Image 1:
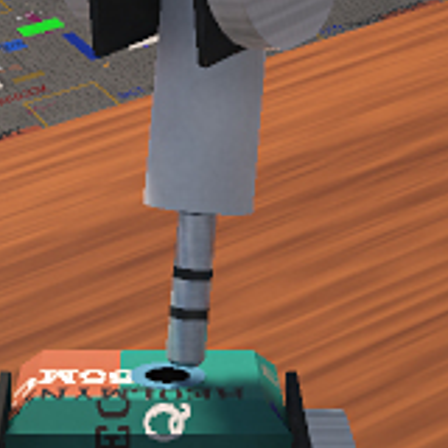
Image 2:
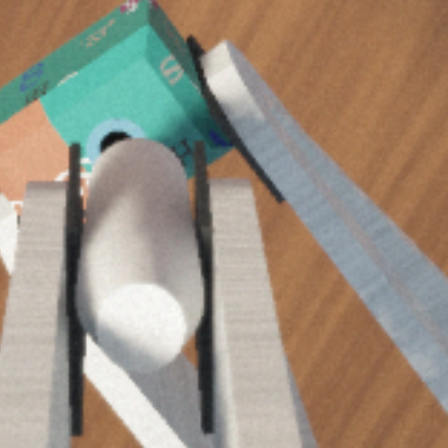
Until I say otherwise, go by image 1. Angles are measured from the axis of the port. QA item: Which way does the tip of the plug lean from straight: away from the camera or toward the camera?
The tip leans 8° toward the camera.
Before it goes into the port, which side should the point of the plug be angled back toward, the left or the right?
It should be angled back toward the right.
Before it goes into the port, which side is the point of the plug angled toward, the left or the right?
It's angled toward the left.
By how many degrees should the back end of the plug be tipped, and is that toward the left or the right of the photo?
5°, toward the left.
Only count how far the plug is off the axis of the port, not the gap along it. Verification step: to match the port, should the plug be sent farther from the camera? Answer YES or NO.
YES
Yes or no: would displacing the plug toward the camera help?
No
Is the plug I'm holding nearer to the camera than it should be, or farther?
It's nearer than it should be.
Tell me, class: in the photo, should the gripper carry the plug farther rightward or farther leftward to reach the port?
It should carry it farther leftward.
